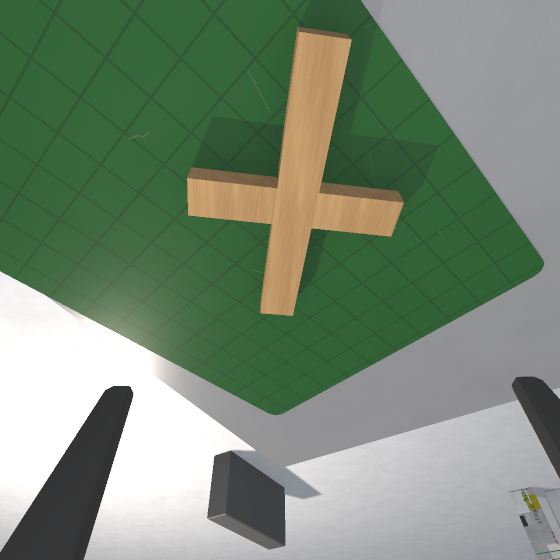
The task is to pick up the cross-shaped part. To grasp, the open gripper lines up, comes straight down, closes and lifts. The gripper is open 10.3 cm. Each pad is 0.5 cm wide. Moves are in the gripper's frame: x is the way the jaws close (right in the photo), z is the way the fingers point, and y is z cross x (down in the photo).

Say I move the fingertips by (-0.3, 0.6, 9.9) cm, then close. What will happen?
The fingers miss it, and close on air.

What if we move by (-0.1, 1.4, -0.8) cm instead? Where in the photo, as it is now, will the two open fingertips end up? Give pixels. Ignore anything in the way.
(132, 444) and (503, 436)

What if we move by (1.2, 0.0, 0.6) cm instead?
(180, 372) and (548, 363)
